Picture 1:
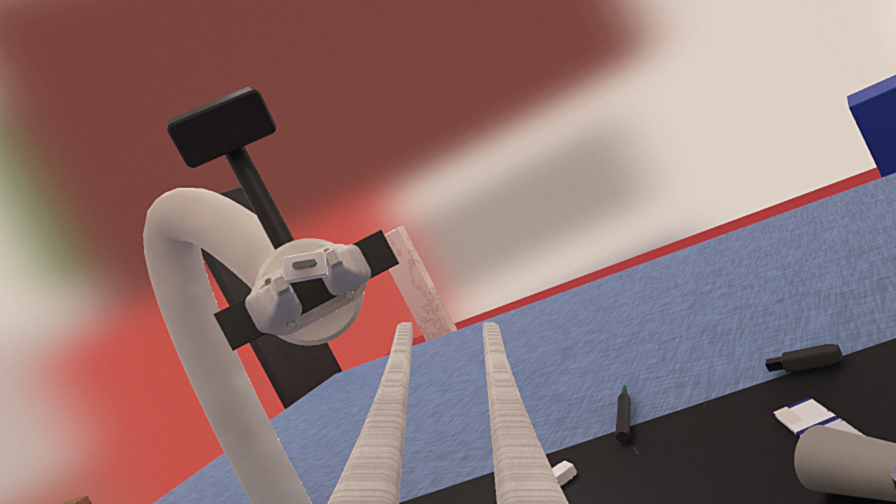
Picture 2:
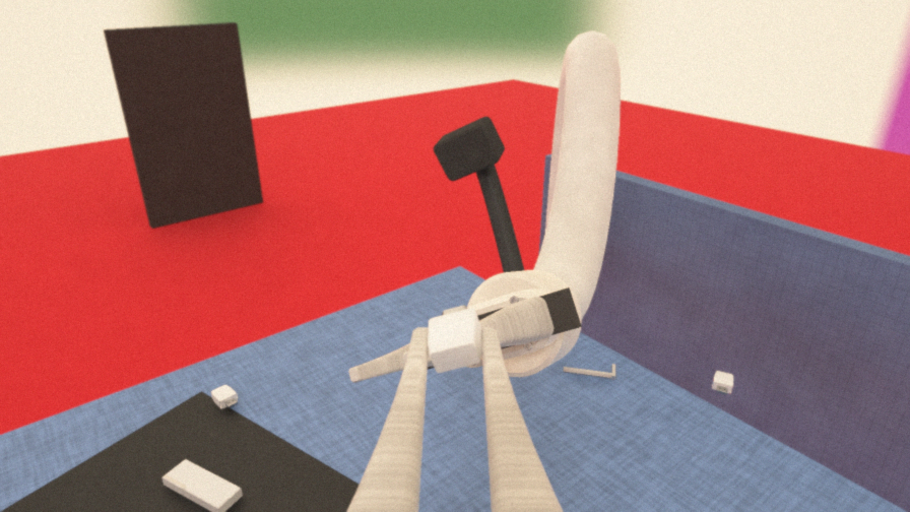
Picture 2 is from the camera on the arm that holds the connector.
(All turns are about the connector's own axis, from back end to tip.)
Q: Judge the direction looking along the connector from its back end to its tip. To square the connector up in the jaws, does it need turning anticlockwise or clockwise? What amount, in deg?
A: 18° clockwise
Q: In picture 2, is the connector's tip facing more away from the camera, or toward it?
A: away
